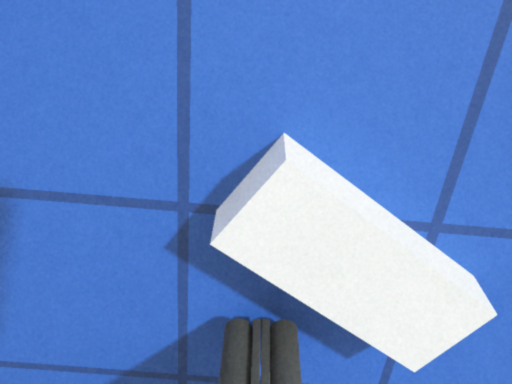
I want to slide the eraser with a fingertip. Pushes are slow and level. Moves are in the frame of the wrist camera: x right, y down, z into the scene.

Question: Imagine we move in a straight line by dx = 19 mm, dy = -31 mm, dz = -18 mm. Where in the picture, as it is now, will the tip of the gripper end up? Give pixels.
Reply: [354, 218]

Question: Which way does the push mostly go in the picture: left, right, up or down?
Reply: up

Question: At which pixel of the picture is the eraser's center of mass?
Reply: [354, 261]

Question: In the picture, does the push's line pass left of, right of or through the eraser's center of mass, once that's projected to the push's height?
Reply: Left of it

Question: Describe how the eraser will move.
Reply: It slides, and turns clockwise by about 35° (seen from above).
